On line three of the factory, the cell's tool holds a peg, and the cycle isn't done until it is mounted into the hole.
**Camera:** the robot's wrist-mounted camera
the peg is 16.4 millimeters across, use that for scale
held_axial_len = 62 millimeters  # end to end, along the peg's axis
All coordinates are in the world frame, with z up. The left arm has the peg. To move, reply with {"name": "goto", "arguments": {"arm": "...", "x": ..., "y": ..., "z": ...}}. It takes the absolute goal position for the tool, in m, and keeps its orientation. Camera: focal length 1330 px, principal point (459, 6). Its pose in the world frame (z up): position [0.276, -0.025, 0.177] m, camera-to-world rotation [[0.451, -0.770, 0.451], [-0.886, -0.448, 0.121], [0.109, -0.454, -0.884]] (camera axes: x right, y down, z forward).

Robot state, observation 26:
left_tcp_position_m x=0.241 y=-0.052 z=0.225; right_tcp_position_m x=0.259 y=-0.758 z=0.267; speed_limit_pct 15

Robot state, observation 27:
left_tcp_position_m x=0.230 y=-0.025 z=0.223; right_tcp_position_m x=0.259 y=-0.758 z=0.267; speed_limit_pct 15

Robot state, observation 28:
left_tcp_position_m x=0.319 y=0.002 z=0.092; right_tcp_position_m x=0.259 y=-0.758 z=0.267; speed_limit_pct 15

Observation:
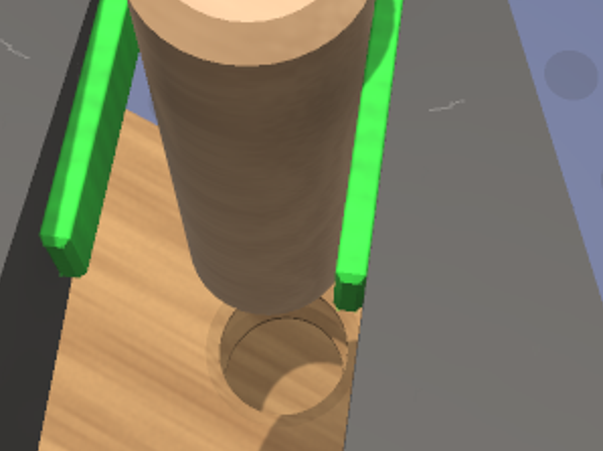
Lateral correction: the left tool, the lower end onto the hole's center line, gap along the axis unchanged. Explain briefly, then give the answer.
Now at x=0.319 y=0.002 z=0.092
Move by x=0.000 y=-0.001 z=0.000
x: 0.319 + 0.000 = 0.319
y: 0.002 - 0.001 = 0.001
z: 0.092 + 0.000 = 0.092
Final answer: {"name": "goto", "arguments": {"arm": "left", "x": 0.319, "y": 0.001, "z": 0.092}}
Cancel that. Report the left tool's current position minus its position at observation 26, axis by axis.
x=0.078 y=0.054 z=-0.133
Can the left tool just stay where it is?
{"name": "goto", "arguments": {"arm": "left", "x": 0.319, "y": 0.002, "z": 0.092}}
